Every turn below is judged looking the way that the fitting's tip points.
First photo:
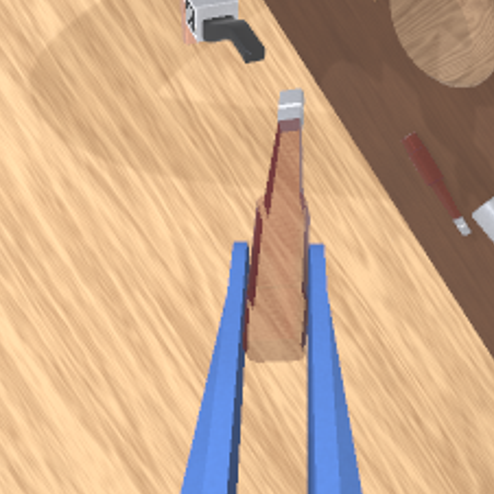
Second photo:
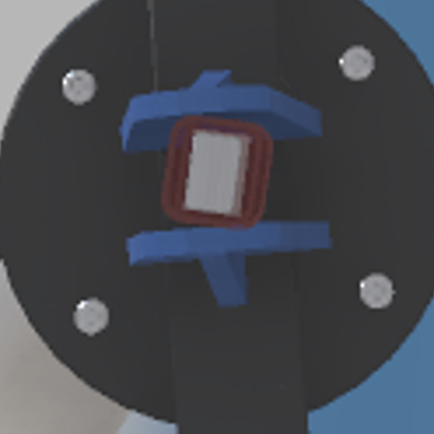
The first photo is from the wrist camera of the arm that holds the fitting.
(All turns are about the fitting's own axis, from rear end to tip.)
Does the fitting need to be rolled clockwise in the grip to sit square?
yes
